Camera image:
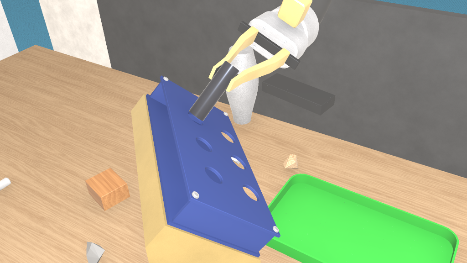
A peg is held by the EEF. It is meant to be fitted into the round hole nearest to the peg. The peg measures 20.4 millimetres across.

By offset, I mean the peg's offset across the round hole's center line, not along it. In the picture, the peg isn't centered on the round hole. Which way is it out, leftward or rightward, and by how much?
Leftward, 1.8 mm
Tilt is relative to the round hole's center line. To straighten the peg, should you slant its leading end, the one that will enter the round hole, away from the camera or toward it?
away
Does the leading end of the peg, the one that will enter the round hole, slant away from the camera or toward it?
toward
